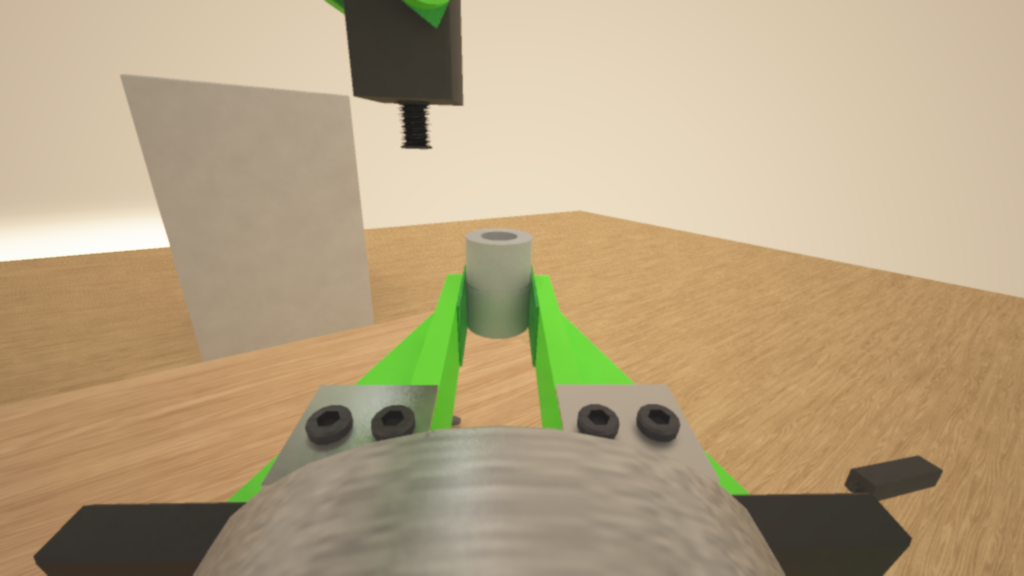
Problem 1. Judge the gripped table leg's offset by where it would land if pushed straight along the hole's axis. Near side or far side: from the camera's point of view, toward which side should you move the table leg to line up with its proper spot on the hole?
Near side

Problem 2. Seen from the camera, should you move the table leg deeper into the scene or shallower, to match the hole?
Shallower

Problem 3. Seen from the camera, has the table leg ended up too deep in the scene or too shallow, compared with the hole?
Too deep

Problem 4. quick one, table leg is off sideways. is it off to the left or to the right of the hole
to the left

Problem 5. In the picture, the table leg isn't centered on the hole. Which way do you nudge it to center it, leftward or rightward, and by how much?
Rightward, 19.4 mm
